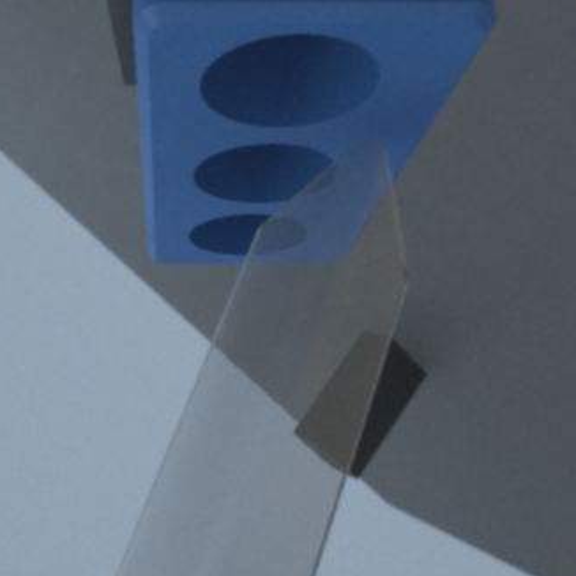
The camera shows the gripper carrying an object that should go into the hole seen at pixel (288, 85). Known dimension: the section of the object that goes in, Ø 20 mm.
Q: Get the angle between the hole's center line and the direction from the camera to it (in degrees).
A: 60
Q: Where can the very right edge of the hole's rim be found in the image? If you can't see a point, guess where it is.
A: [380, 75]
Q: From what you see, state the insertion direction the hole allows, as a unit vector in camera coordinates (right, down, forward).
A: [0.00, -0.96, 0.30]
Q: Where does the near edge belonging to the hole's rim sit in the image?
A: [281, 35]
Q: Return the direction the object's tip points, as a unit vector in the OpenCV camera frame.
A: [0.38, -0.83, 0.40]
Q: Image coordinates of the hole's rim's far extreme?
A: [295, 126]
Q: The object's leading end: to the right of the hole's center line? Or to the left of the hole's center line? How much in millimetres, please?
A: 9.7 mm right
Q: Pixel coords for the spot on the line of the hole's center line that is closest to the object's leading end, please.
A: [289, 109]
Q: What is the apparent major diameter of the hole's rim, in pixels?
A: 181
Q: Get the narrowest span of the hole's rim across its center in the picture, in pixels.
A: 92
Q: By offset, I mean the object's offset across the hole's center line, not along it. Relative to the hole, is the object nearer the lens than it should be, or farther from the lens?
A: Farther
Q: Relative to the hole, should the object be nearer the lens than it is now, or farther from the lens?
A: Nearer
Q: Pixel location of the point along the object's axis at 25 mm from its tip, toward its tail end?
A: [312, 308]
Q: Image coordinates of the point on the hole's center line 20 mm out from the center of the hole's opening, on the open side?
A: [296, 237]
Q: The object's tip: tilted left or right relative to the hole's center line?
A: Right
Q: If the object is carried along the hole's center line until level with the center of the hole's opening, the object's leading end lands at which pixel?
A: [367, 130]
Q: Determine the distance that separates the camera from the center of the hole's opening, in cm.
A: 10.7 cm
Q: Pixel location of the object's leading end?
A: [369, 153]
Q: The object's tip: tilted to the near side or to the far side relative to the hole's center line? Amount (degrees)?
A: 13 deg to the far side
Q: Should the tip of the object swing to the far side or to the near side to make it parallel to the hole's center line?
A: Near side
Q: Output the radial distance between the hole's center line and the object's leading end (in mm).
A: 17.4
